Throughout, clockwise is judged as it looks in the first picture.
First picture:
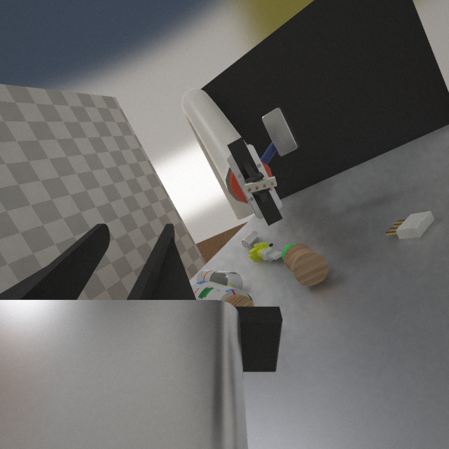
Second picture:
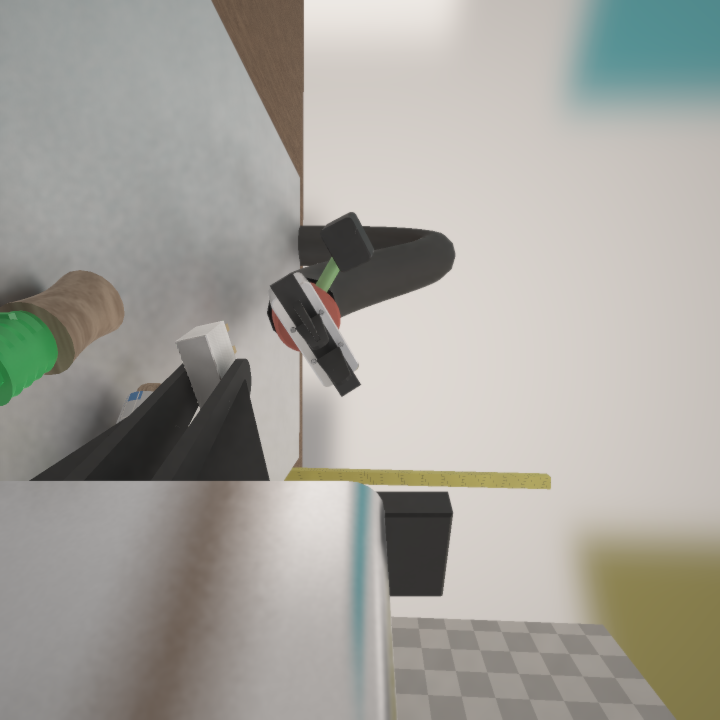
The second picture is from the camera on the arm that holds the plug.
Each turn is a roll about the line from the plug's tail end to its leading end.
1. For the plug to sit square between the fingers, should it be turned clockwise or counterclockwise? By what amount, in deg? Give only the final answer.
counterclockwise, 12 degrees
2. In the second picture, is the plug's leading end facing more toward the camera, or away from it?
away
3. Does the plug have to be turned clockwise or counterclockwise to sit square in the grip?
counterclockwise
